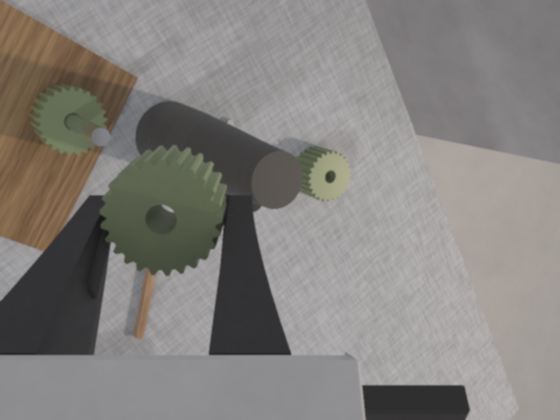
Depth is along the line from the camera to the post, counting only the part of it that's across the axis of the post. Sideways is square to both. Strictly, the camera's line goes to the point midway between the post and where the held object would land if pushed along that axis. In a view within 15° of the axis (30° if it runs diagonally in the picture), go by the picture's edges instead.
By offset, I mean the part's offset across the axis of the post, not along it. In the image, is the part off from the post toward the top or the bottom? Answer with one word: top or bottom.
bottom

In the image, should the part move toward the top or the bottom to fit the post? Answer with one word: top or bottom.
top

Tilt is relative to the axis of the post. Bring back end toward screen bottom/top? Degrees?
Toward screen top, 18°

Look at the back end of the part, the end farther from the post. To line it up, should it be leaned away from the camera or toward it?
Away

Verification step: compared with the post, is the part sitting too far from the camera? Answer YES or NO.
YES

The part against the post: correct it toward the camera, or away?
toward the camera

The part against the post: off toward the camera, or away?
away
